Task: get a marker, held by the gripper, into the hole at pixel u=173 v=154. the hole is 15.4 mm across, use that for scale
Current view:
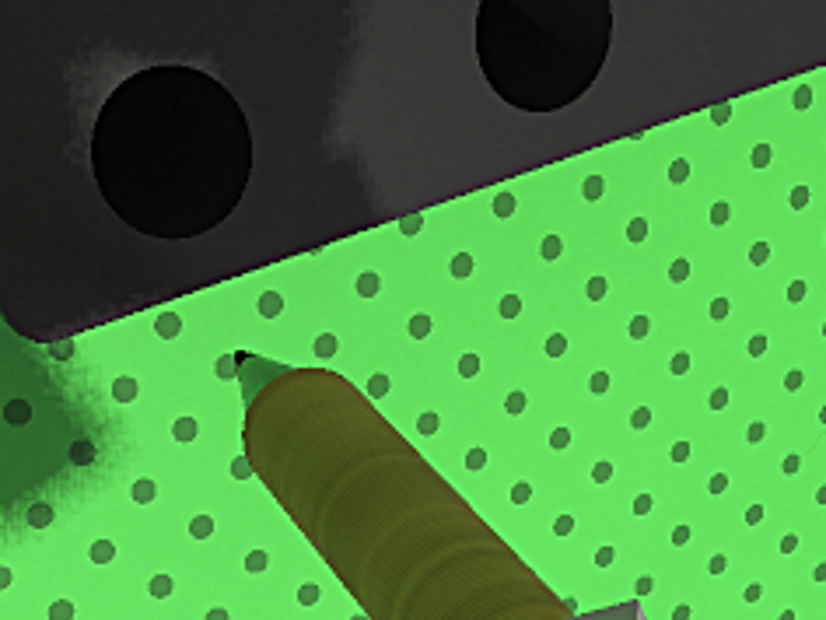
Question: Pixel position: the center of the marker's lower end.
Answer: (240, 355)
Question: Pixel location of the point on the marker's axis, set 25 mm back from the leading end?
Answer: (328, 457)
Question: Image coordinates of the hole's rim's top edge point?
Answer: (161, 65)
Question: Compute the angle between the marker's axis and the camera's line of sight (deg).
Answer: 26
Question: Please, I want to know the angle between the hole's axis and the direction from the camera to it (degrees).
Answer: 22
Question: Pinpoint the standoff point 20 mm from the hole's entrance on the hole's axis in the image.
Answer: (252, 206)
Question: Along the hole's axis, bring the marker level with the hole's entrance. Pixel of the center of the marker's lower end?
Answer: (212, 333)
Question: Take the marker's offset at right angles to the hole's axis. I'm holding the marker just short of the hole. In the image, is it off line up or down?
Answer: down
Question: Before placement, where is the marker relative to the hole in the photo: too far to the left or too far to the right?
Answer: It's too far to the right.
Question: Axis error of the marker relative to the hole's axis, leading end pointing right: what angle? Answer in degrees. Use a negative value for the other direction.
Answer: 4
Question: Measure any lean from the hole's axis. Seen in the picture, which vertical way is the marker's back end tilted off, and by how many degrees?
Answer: Down, 2°
